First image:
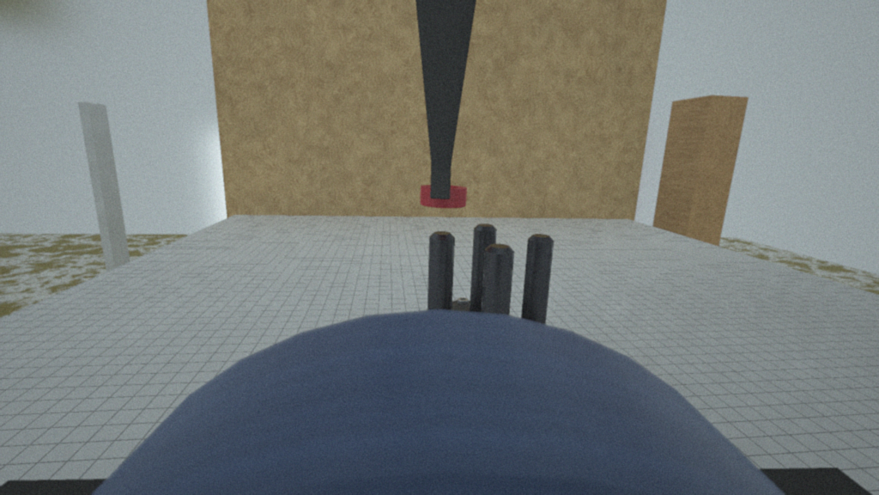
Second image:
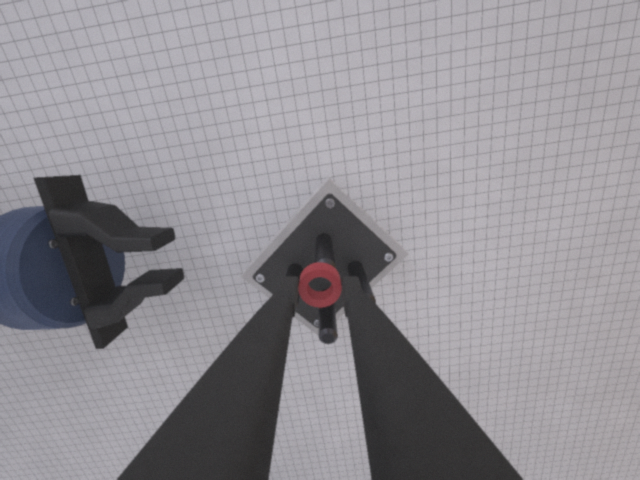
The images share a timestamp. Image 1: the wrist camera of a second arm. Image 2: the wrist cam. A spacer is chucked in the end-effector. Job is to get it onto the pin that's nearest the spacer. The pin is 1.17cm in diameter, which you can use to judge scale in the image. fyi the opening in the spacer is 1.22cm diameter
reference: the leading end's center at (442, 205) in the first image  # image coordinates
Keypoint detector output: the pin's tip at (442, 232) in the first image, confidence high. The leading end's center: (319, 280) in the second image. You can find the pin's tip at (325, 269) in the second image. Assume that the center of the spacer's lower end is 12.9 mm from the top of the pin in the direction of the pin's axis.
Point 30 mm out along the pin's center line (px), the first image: (444, 164)
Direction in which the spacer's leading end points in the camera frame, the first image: [-0.04, 0.97, 0.24]
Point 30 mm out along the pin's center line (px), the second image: (326, 299)
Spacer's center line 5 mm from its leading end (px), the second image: (320, 285)
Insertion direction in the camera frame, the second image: [0.00, -0.31, 0.95]
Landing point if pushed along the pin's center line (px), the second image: (319, 269)
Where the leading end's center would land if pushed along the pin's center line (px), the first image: (441, 234)
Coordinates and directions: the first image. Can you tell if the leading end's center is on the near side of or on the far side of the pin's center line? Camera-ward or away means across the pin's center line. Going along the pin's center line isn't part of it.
Near side
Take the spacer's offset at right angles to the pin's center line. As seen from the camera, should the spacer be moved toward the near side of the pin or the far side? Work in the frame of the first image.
far
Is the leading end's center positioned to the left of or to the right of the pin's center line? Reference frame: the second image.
Left
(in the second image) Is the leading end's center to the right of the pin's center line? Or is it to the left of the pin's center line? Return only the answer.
Left
